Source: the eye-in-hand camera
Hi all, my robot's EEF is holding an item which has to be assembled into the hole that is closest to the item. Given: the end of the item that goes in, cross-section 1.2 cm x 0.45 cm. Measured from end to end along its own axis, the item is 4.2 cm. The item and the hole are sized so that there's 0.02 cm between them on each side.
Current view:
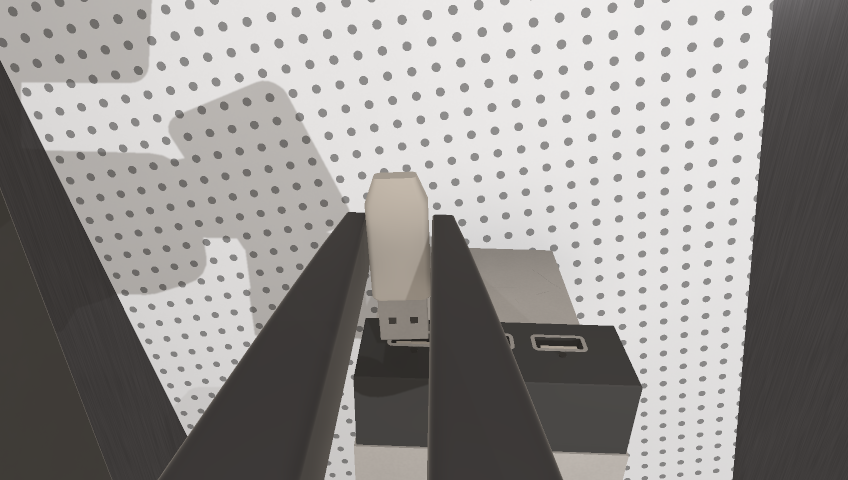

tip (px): (405, 335)
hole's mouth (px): (414, 338)
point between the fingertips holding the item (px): (400, 241)
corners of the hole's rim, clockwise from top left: (392, 332), (437, 333), (437, 344), (391, 343)
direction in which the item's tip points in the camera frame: [0.04, 0.92, 0.39]
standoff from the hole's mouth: 5 mm
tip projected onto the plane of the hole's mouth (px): (404, 350)

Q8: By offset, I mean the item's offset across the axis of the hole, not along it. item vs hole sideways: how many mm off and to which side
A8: 3 mm, left

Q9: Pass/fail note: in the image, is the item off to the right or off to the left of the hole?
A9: Off to the left

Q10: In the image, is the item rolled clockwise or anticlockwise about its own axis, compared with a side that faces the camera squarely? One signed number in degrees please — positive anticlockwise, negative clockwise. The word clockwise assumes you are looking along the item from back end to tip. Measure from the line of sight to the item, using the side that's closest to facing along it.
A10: -4.9

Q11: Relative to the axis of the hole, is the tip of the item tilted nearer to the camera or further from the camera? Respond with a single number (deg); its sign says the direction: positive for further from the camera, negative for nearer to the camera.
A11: -3.7

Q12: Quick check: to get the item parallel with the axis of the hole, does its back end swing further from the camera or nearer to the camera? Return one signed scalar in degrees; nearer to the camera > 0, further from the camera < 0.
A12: 3.7

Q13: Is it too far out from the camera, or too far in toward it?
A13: Too far in toward the camera, 5 mm.

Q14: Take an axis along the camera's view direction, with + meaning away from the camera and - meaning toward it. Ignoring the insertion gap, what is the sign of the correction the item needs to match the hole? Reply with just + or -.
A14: +

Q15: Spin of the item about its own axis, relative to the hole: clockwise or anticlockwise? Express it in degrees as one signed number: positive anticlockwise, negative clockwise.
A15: 0.3
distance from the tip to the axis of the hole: 6 mm
